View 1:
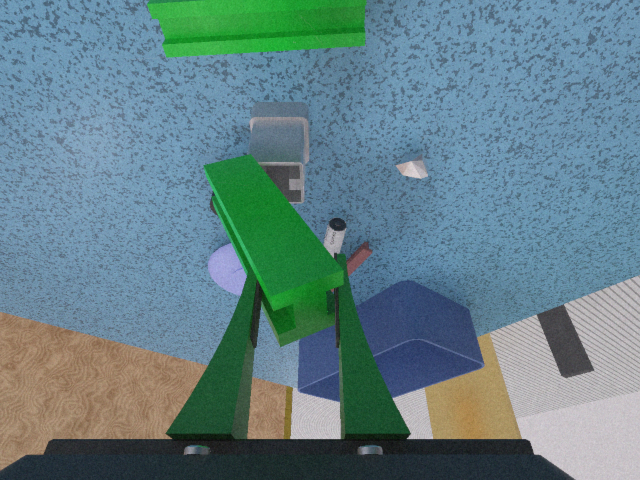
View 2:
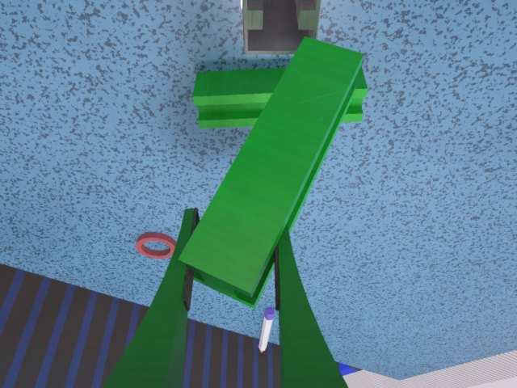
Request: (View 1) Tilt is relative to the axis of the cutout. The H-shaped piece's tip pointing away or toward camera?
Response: away

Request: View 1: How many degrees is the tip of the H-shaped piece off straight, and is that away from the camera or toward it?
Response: 20°, away from the camera

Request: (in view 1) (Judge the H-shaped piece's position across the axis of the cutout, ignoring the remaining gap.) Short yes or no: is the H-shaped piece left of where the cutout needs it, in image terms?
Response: Yes

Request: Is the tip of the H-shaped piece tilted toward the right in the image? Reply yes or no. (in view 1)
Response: no

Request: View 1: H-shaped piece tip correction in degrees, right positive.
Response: 21

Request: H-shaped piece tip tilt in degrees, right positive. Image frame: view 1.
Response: -21

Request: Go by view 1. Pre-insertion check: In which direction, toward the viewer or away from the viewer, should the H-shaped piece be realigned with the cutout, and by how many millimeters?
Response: Away from the viewer, 8 mm

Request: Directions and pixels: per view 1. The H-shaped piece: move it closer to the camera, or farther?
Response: Farther
